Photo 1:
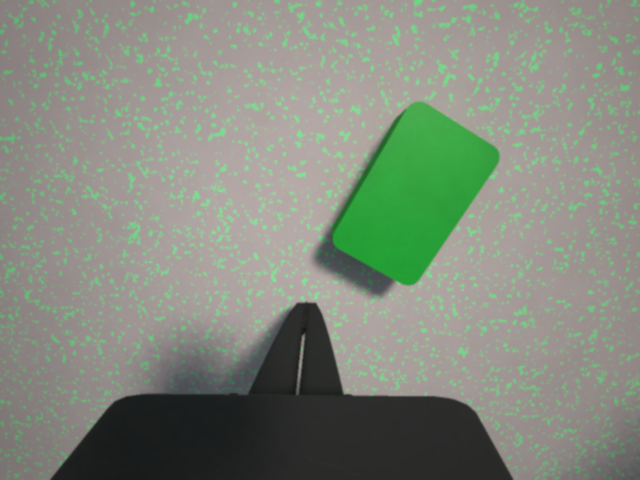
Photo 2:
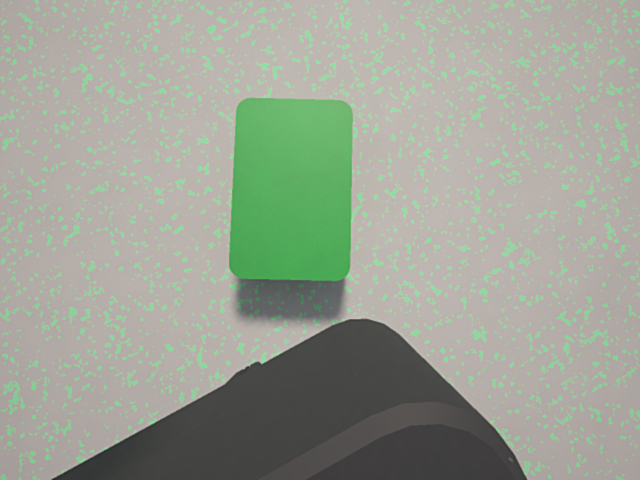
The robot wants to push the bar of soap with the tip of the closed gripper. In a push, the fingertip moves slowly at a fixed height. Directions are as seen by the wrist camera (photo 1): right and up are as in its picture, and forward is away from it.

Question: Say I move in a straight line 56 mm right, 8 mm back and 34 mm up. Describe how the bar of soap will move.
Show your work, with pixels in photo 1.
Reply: The push goes from [306, 305] to [409, 246].
In photo 1, it goes mostly right.
The center of mass is at [406, 198].
The push's line passes below the center of mass.
Pushing right, below the center of mass, turns it counterclockwise.
Answer: It slides, and turns counterclockwise by about 20° (seen from above).
